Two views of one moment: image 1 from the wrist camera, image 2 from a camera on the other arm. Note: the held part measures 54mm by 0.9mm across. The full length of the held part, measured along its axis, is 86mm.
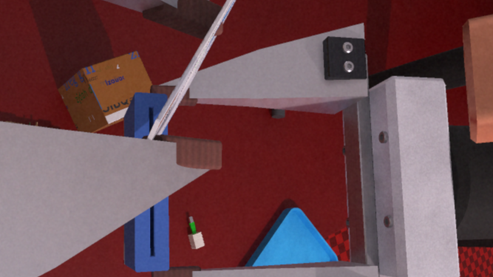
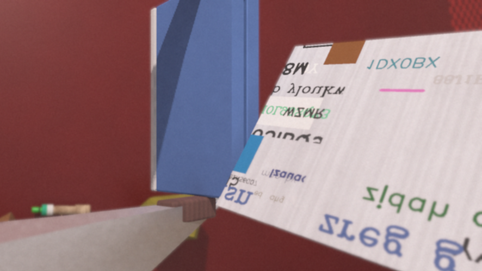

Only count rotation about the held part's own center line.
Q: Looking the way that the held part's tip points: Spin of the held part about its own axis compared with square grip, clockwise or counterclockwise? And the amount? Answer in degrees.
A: Clockwise, 30°
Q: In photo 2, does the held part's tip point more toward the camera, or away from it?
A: Away
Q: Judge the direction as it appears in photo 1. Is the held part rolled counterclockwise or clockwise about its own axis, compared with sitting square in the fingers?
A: Clockwise
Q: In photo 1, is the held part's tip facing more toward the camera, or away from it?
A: Away
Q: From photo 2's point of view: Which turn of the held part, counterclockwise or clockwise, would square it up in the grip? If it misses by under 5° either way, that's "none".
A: Counterclockwise
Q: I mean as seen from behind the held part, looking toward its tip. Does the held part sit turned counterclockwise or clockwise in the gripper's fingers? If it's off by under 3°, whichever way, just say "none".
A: Clockwise
